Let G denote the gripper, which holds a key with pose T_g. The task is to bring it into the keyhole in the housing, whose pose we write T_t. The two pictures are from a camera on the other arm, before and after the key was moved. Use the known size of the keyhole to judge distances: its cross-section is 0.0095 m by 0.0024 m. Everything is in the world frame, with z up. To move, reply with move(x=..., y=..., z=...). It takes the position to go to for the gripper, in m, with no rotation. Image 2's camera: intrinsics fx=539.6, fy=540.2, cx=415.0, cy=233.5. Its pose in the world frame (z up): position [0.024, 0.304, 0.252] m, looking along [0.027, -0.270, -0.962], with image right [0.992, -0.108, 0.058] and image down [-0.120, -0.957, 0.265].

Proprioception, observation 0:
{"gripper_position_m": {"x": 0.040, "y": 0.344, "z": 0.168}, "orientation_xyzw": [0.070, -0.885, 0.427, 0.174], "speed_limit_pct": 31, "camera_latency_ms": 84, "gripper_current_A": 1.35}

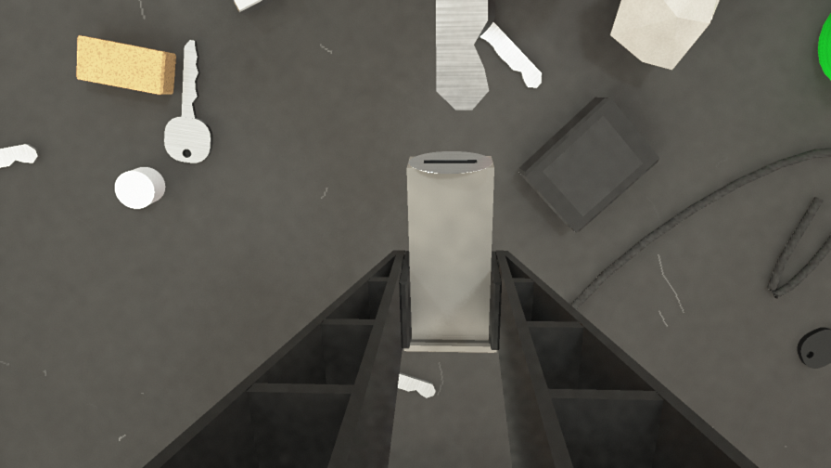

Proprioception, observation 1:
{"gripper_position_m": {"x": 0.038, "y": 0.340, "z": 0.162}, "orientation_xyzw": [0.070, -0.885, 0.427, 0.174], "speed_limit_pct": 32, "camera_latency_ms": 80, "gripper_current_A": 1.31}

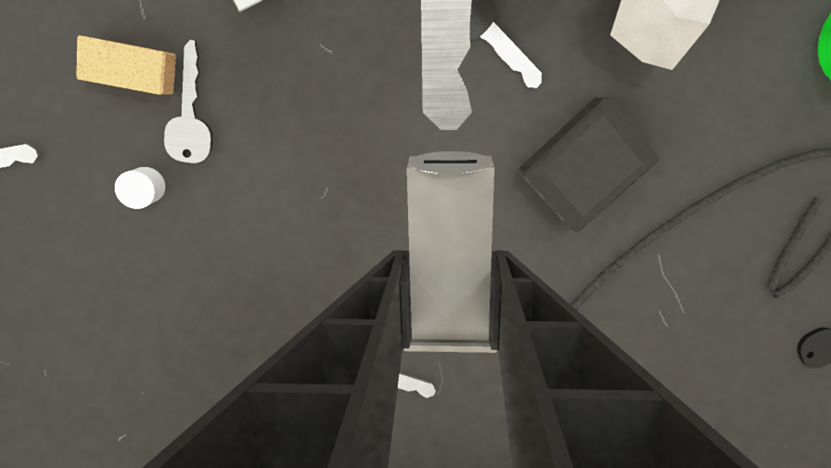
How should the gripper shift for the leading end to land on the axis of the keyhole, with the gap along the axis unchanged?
move(x=0.038, y=0.340, z=0.162)
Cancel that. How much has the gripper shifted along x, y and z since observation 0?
{"x": -0.002, "y": -0.004, "z": -0.006}
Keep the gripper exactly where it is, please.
move(x=0.038, y=0.340, z=0.162)
